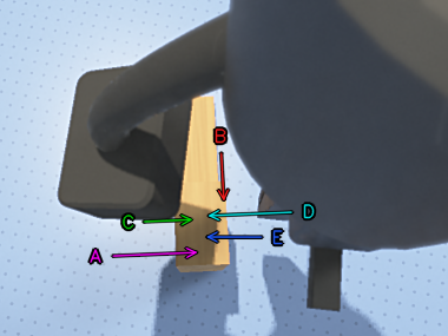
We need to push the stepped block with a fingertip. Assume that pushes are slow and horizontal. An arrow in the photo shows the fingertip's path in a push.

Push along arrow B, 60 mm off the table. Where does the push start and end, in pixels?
From (221, 153) to (223, 199)

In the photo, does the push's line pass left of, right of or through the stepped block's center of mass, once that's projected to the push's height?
Right of it

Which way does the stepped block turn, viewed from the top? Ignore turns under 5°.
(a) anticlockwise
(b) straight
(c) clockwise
c
